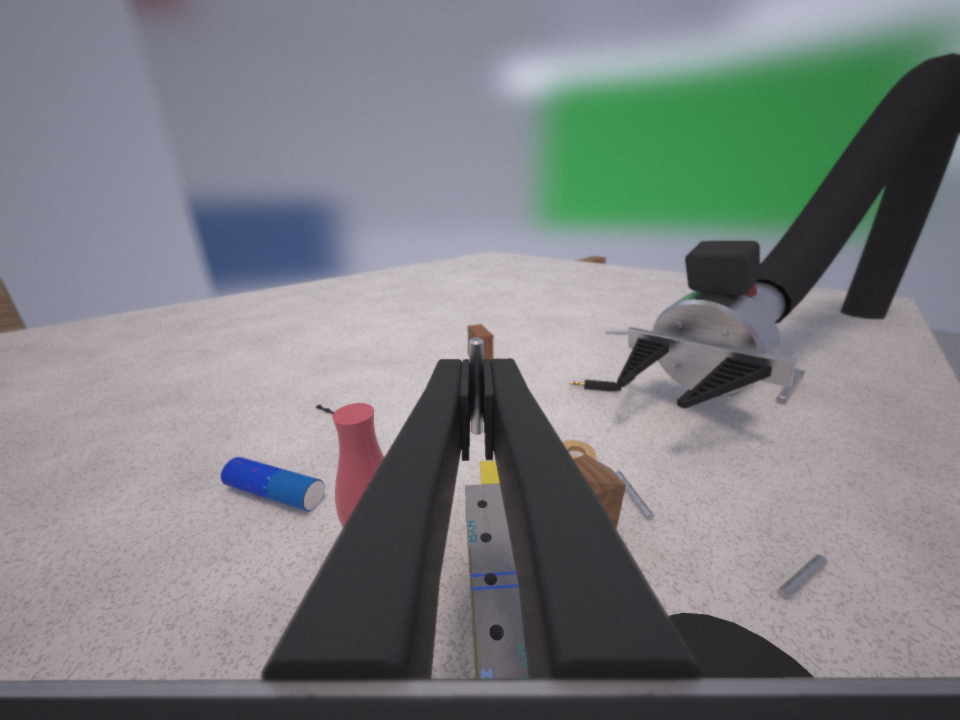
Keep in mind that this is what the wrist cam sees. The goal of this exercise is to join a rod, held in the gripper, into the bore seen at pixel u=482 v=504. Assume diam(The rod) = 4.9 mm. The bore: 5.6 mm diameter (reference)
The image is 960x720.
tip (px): [477, 432]
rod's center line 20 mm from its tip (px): [476, 385]
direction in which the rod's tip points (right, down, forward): [0.01, 0.91, 0.41]
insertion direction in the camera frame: [0.01, 0.92, 0.39]
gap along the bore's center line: 71.1 mm
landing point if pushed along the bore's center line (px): [478, 566]

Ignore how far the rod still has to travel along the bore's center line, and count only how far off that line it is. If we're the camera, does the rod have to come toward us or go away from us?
away from us

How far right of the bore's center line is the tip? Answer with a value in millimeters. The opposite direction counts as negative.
-2.0

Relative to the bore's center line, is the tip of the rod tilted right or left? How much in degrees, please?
0 degrees
